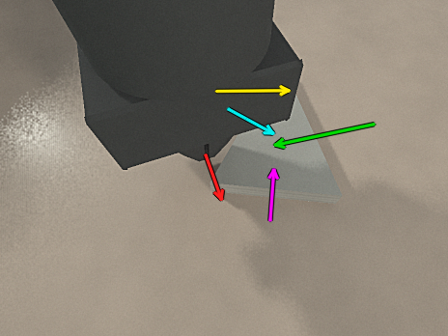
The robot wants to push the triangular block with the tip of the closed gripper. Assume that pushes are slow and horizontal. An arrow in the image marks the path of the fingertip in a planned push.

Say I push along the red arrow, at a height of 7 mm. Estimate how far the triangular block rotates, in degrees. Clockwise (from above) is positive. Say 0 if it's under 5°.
-16
